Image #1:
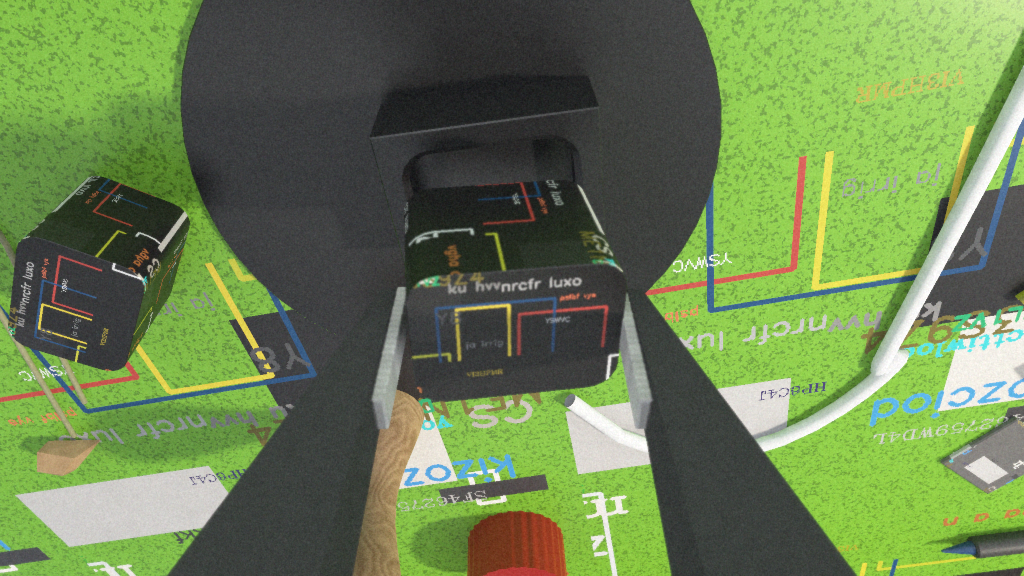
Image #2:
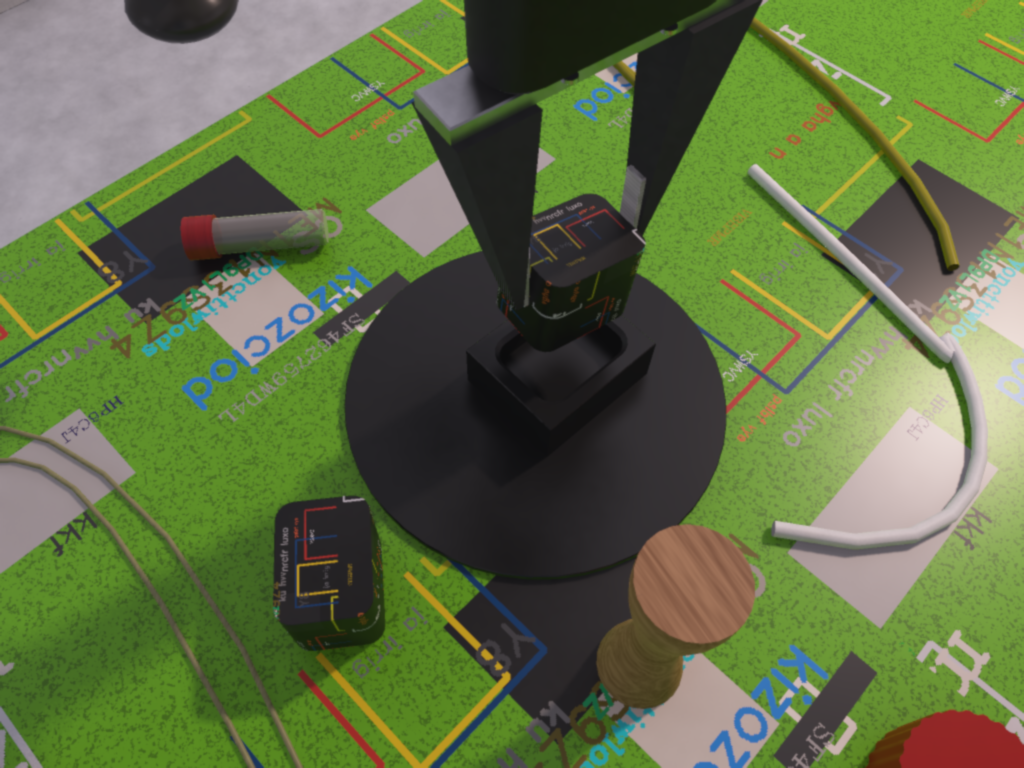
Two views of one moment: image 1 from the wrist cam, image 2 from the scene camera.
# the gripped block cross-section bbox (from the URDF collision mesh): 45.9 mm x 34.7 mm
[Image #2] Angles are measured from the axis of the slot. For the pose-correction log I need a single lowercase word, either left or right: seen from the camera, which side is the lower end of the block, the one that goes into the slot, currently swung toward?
left
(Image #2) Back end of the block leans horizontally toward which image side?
Right
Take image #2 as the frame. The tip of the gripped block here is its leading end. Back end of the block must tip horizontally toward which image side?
Left
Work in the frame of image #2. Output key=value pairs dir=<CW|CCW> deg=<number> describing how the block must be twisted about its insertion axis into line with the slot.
dir=CCW deg=7
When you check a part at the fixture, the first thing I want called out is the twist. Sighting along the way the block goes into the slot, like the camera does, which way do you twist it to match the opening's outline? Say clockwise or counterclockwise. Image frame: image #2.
counterclockwise
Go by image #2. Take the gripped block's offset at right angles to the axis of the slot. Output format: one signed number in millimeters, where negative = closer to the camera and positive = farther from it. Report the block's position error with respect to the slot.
2.5
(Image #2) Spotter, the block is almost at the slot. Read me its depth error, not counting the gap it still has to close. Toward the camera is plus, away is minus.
-2.5 mm
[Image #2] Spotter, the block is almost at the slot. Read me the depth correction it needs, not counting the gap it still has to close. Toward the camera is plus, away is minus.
+2.5 mm
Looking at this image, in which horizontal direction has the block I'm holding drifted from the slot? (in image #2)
To the left.
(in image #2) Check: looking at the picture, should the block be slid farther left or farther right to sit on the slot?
Farther right
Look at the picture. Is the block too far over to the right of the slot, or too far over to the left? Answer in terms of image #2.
left
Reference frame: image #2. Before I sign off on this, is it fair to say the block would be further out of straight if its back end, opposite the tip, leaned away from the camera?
Yes
